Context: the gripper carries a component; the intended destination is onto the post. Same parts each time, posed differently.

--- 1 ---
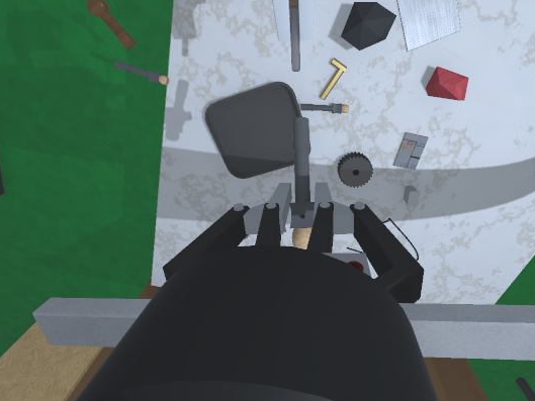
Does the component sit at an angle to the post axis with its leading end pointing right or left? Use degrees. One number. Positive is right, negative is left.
0
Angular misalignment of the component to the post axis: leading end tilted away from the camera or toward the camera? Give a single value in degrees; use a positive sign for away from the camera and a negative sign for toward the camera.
14
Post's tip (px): (296, 71)
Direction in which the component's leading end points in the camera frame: [-0.03, -0.99, 0.16]

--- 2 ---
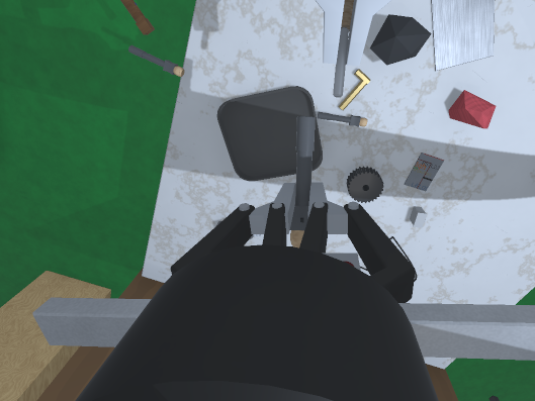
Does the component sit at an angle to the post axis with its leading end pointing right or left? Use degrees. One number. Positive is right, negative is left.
-2
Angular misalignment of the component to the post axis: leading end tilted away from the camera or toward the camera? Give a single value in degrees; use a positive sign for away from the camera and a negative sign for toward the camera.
-1
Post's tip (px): (337, 96)
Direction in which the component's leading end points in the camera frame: [0.04, -0.99, -0.11]

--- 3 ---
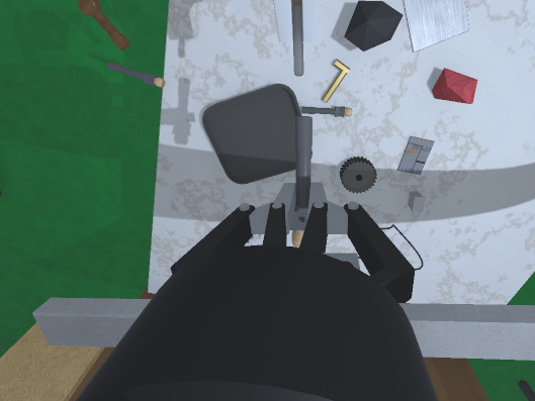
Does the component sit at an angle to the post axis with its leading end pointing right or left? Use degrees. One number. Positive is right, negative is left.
2
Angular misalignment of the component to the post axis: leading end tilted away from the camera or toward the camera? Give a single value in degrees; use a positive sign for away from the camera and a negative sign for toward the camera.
0
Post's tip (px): (299, 75)
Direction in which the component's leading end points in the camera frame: [0.00, -1.00, -0.08]
